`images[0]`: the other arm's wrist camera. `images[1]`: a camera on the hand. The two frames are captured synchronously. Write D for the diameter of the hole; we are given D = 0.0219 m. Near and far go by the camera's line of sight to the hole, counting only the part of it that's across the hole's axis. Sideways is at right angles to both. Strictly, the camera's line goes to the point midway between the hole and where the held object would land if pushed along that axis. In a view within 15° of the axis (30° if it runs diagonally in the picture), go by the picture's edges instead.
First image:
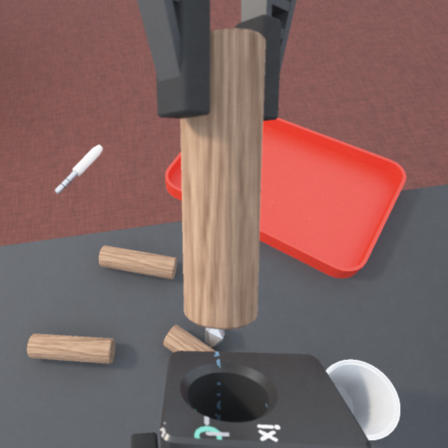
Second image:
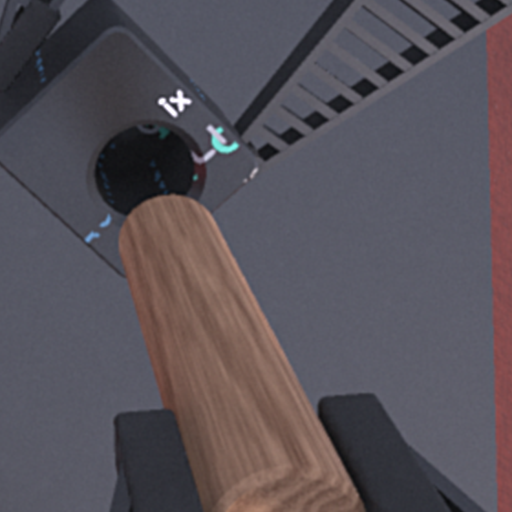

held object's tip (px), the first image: [220, 314]
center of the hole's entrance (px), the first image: [227, 388]
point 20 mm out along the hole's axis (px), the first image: [228, 320]
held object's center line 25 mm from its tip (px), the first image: [220, 221]
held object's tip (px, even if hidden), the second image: [167, 238]
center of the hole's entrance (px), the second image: [146, 176]
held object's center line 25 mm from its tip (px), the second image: [199, 320]
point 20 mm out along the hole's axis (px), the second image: [166, 223]
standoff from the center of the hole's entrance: 20.9 mm
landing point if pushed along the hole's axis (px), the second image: [146, 187]
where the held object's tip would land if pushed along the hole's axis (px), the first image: [219, 384]
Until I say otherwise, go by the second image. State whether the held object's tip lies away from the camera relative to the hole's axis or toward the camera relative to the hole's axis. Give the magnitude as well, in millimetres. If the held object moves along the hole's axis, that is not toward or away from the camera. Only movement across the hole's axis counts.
away, 2.5 mm
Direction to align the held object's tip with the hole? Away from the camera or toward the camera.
toward
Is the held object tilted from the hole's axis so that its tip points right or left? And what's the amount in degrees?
0°
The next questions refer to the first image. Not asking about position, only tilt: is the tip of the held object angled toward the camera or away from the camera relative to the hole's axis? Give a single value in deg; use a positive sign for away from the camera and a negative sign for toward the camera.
0
